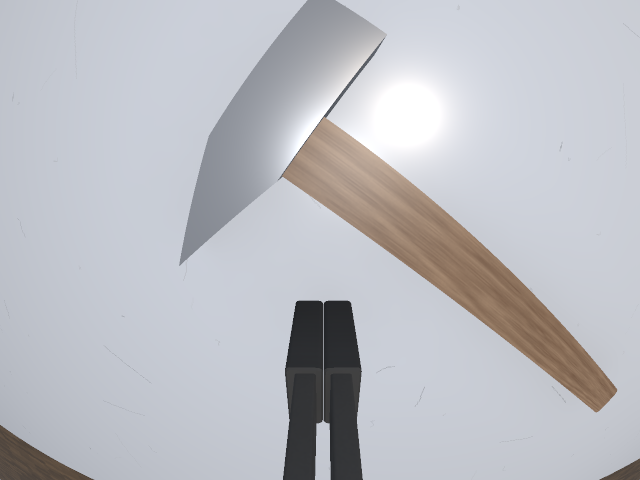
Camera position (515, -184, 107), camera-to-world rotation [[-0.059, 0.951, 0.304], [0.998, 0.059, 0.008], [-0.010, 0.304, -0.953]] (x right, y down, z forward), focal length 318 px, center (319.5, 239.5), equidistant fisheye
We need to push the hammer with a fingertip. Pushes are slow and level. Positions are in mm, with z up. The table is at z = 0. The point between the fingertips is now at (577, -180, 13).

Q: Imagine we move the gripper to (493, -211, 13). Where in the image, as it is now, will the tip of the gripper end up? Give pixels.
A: (237, 68)

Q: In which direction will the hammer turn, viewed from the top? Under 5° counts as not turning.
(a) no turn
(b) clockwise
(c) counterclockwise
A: b
